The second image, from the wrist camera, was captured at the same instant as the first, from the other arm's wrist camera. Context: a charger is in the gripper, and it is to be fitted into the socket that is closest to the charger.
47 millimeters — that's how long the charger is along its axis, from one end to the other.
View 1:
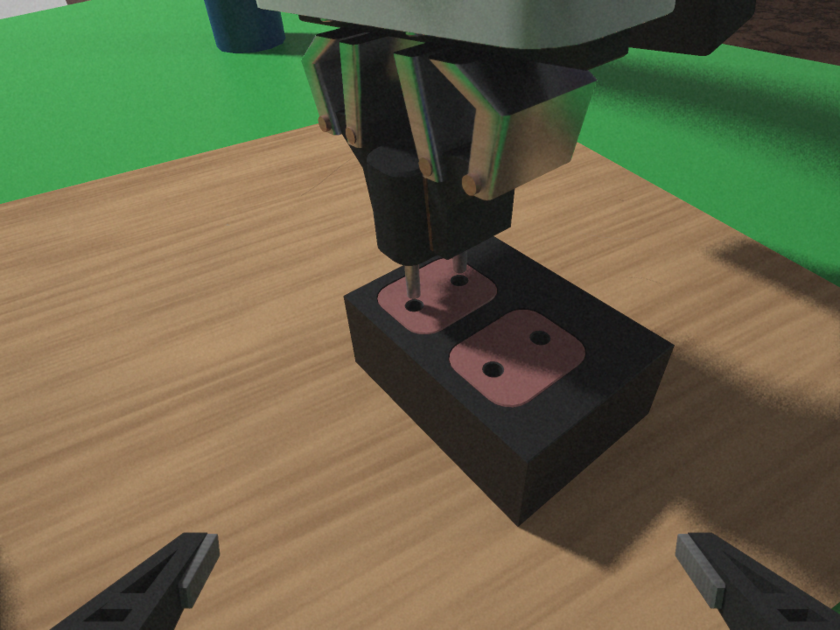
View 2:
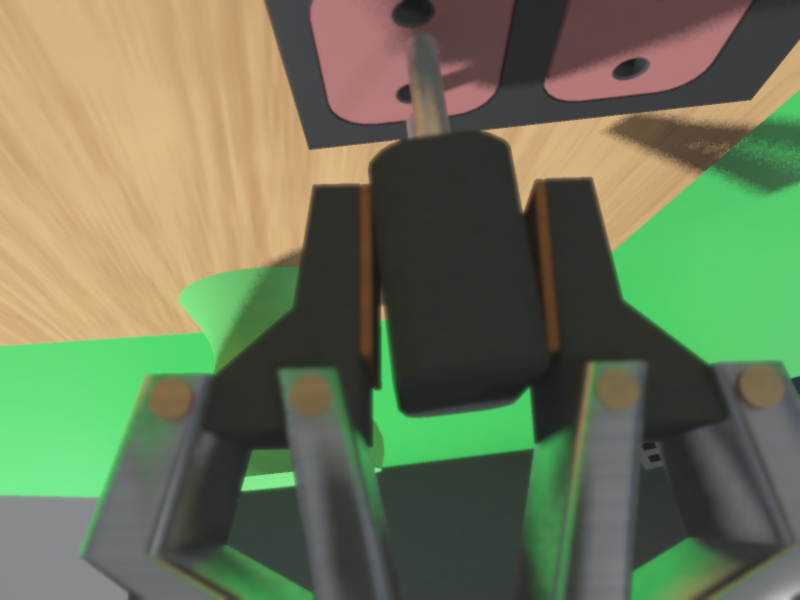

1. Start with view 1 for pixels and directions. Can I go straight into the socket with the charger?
Yes. It's lined up and straight, so slide it straight in.
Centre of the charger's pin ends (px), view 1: [437, 282]
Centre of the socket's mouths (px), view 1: [437, 292]
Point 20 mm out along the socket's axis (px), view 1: [435, 241]
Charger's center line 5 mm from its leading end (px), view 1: [436, 270]
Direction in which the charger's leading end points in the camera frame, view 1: [0.05, 0.73, 0.68]
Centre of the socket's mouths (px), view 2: [413, 56]
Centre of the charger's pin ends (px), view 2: [419, 82]
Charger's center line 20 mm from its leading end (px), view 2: [437, 205]
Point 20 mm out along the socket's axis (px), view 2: [430, 176]
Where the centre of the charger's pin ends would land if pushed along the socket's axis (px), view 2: [416, 57]
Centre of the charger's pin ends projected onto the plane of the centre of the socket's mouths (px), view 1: [437, 293]
